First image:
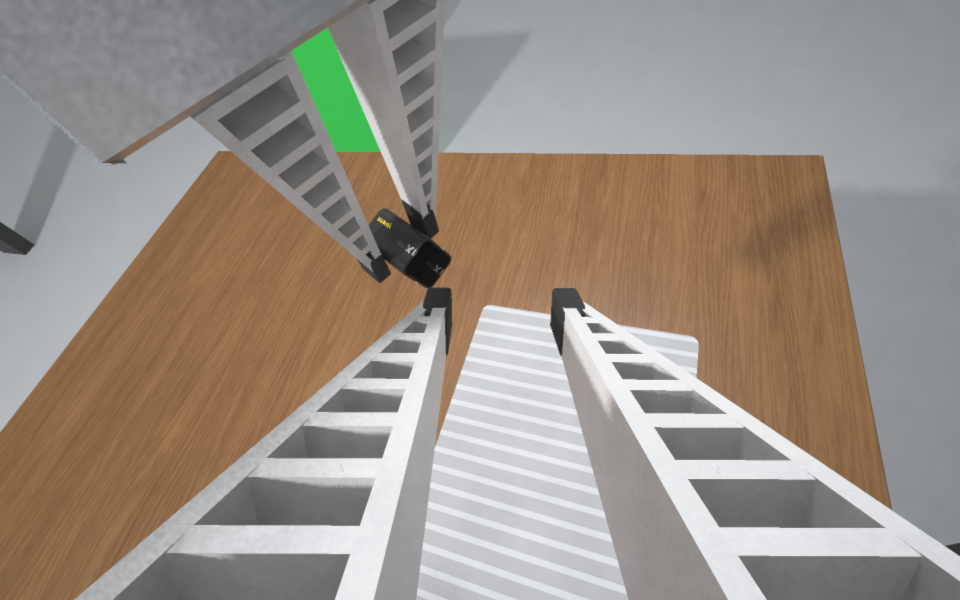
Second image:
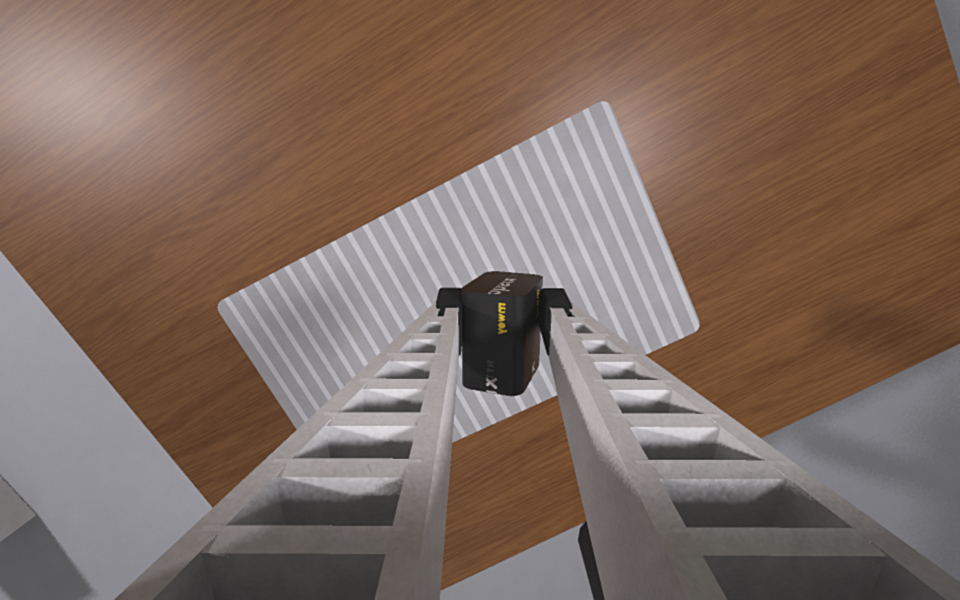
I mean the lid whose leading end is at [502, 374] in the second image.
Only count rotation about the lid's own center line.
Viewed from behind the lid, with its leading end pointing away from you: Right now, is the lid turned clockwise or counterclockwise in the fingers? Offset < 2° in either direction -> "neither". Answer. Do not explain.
Clockwise
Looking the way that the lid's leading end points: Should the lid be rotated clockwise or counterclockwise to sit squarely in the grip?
Counterclockwise
